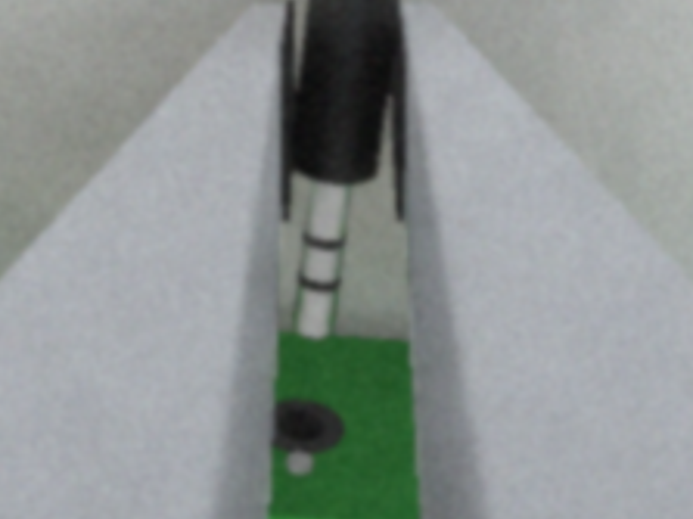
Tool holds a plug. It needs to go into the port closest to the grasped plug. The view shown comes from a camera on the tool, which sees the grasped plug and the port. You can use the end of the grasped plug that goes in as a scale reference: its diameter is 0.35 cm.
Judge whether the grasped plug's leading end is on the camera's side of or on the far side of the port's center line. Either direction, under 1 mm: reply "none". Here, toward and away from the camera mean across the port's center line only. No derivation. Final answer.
camera's side

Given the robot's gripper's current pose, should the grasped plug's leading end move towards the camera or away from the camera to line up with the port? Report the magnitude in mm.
away, 2.1 mm

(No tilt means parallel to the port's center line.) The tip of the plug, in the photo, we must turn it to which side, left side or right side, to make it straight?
right

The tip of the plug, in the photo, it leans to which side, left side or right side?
left

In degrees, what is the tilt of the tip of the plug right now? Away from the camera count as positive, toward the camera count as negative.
-3°

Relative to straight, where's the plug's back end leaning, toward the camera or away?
It's leaning away from the camera.

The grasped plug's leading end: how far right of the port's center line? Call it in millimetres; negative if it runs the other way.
0.2
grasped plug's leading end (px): (312, 330)
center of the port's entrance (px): (301, 426)
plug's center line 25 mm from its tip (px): (350, 31)
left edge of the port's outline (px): (276, 423)
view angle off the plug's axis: 60 deg
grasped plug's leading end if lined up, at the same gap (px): (311, 315)
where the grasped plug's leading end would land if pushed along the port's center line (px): (302, 442)
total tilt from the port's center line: 4 deg
